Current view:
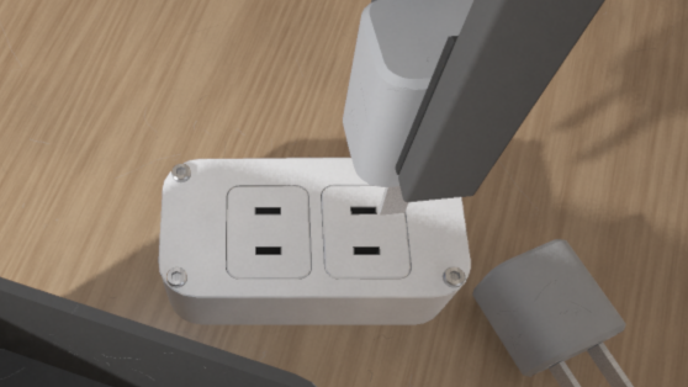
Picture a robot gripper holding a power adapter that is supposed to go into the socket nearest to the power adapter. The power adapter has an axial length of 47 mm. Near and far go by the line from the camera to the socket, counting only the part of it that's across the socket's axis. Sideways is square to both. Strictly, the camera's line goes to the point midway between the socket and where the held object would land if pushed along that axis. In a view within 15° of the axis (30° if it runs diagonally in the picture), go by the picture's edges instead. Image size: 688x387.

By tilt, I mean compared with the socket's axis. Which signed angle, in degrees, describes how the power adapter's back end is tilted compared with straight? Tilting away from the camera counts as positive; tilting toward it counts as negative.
+7°

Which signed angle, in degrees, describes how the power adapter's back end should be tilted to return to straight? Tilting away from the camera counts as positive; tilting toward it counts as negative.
-7°

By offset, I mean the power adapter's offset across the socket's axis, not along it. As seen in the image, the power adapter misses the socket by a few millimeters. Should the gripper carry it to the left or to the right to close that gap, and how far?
To the left, 1.3 mm

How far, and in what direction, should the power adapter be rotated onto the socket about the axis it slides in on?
6 degrees clockwise

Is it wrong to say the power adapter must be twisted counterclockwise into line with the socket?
Yes

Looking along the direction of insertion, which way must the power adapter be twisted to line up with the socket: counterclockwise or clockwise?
clockwise

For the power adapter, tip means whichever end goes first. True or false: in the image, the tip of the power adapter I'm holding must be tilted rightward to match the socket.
False

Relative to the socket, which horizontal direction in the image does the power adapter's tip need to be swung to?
Left
